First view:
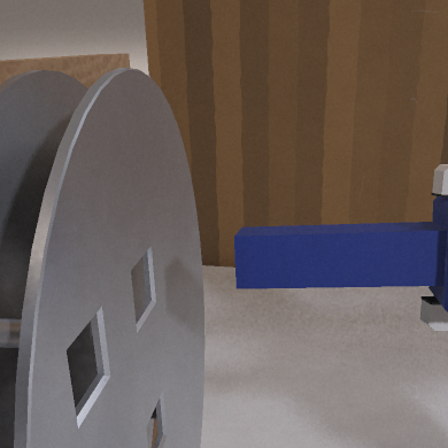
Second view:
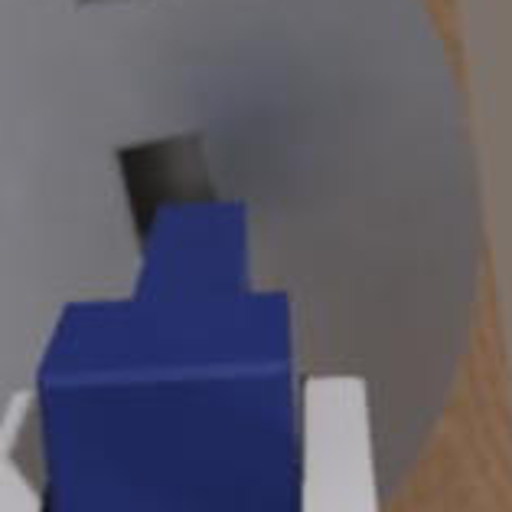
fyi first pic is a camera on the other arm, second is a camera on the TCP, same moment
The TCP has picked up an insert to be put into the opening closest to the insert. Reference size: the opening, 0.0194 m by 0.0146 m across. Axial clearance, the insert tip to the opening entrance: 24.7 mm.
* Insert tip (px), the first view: x=239, y=256
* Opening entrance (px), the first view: x=144, y=287
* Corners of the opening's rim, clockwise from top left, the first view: x=150, y=250, x=155, y=300, x=137, y=328, x=132, y=273
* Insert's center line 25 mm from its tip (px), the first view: x=338, y=254
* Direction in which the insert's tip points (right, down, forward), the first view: [-0.99, 0.00, 0.14]
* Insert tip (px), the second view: x=206, y=259
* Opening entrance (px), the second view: x=169, y=199
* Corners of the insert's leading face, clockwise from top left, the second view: x=158, y=205, x=245, y=201, x=252, y=312, x=167, y=317
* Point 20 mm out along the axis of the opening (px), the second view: x=156, y=235
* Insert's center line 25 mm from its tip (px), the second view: x=197, y=318
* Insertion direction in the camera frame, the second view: [-0.04, -0.29, 0.96]
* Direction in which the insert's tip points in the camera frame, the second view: [-0.07, -0.29, 0.96]
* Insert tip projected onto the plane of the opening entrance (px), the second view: x=217, y=212
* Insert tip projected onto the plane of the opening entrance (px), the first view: x=145, y=255
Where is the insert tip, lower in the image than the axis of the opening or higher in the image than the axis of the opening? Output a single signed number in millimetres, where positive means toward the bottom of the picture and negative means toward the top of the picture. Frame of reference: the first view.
-8.3
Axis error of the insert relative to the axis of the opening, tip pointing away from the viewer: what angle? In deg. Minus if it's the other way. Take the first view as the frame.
1
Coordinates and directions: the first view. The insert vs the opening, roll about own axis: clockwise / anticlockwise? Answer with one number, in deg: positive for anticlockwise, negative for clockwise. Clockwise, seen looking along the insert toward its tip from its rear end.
-8
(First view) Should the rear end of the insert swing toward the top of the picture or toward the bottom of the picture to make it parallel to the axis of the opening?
Down
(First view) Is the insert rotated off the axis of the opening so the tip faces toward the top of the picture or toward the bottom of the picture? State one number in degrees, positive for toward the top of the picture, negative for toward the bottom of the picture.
-2
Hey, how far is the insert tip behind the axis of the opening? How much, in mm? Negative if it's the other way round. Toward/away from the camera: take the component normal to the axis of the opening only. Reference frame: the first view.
1.1
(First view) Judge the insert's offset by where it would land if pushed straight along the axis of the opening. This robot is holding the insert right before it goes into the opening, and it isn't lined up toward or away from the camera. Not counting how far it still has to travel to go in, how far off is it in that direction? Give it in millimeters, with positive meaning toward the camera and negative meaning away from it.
-1.1 mm
